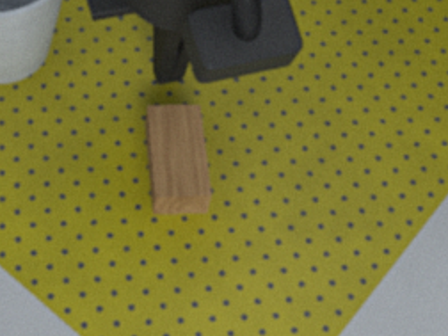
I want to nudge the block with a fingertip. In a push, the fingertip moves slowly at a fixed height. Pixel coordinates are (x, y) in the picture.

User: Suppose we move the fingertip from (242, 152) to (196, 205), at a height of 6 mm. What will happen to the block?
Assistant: It slides, and turns clockwise by about 25° (seen from above).
